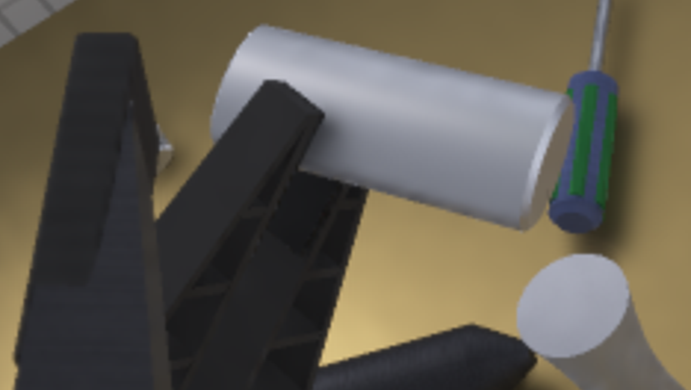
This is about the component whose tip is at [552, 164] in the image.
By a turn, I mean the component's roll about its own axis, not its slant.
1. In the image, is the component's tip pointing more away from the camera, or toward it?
Toward

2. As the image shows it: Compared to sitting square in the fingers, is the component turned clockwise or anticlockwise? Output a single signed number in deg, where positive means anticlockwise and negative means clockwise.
-23

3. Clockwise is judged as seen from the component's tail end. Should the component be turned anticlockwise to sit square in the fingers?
No
